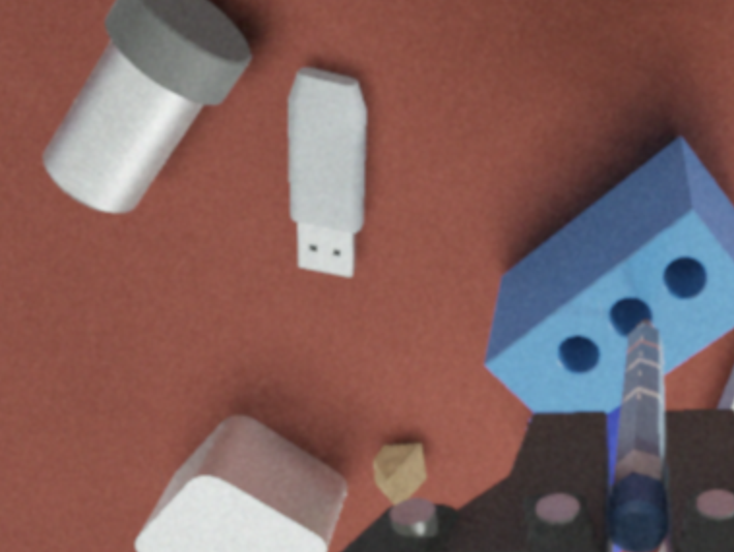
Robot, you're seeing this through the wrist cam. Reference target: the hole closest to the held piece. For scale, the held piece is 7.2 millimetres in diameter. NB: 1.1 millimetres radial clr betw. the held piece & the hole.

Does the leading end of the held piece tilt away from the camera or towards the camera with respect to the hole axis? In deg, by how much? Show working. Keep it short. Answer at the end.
If it were straight, the held piece would be seen about 28° from end-on
It's seen about 14° from end-on
Its rear end leans 28 - 14 = 14° towards the camera, so its leading end points away from the camera
So: away, 14 degrees
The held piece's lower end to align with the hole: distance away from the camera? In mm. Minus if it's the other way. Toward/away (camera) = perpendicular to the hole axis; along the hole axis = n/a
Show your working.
Leading end at (646,319), hole at (630,317)
Gap along the axis ≈ 1.5 mm
Pushed straight in, it lands at (646,316)
Its miss has a component of 0.9 px towards the camera
Scale that way ≈ 4.24 px/mm
Offset = 0.9 / 4.24 = 0.2 mm
So: 0.2
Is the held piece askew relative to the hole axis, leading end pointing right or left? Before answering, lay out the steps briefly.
Leading end at (646,319)
50 mm back along its center line: (643,394)
If it were straight, that would be at (653,457)
The difference has a component of 8.2 px left
At about 5.9 px/mm, that's 8.2 / 5.9 = 1.4 mm
Its rear end leans asin(1.4 / 50) = 2° that way, so its leading end points right
So: right
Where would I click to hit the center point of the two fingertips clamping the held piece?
(637,478)
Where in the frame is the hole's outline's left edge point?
(608,318)
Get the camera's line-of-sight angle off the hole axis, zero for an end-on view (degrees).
28 degrees
